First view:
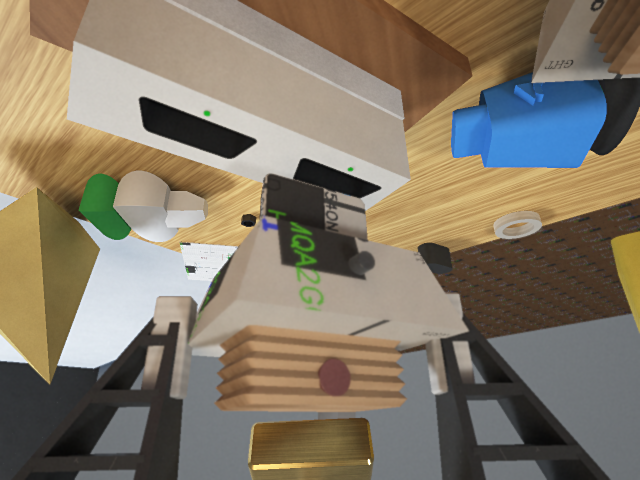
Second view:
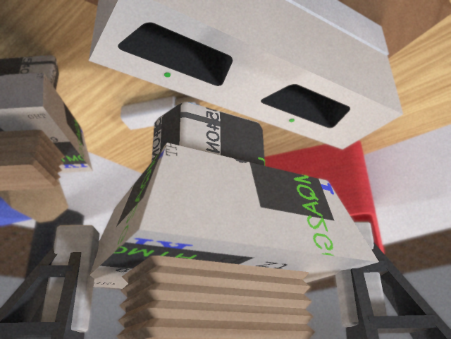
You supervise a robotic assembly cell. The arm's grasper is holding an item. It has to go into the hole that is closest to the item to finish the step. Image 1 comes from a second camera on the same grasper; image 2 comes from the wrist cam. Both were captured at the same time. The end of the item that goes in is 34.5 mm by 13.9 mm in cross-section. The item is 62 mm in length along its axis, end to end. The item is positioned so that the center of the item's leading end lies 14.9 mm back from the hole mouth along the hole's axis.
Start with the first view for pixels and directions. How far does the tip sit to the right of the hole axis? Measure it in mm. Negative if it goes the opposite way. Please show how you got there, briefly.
Tip at (308, 197), hole at (334, 182)
Gap along the axis ≈ 14.9 mm
Pushed straight in, it lands at (309, 159)
Its miss has a component of 24.8 px to the left
Scale that way ≈ 2.86 px/mm
Offset = 24.8 / 2.86 = 8.7 mm
Answer: -8.7

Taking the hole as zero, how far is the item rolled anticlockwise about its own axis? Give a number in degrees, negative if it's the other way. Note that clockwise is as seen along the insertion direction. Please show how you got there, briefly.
Across its tip, its midline runs from (261, 184) to (351, 208)
Matched to the hole, that would run from (263, 182) to (349, 210)
So it's rolled about 4° anticlockwise
Answer: 4

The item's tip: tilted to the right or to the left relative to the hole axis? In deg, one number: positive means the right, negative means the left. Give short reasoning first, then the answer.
Tip at (308, 197)
50 mm back along its center line: (310, 359)
If it were straight, that would be at (308, 359)
The difference has a component of 1.6 px to the right
At about 3.82 px/mm, that's 1.6 / 3.82 = 0.4 mm
Its back end leans asin(0.4 / 50) = 0° that way
Answer: 0

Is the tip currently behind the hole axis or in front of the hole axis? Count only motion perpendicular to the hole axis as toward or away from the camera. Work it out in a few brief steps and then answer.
The first view: tip at (308, 197), hole at (334, 182)
The second view: tip at (214, 123), hole at (182, 55)
Let g be the gap along the axis, d the offset away from the first view's camera, and s the offset to the right in the first view
s ≈ -8.7 mm
In the first view it looks 4.3 mm out along the axis: 0.83 g + 0.56 d + 0.02 s = 4.3
In the second view it looks 19.6 mm out along the axis: 0.74 g - 0.67 d + 0.09 s = 19.6
Solving: g = 14.9 mm, d = -14.0 mm
Answer: in front

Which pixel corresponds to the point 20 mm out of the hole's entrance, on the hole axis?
(335, 231)

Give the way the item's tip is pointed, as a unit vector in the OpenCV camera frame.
[-0.02, -0.89, 0.45]

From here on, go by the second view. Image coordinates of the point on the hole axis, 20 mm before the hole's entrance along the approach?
(180, 111)

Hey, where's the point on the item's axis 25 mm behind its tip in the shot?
(214, 199)

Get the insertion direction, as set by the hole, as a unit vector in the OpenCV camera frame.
[-0.03, -0.89, 0.46]

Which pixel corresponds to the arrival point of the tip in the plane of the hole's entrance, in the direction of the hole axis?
(213, 84)
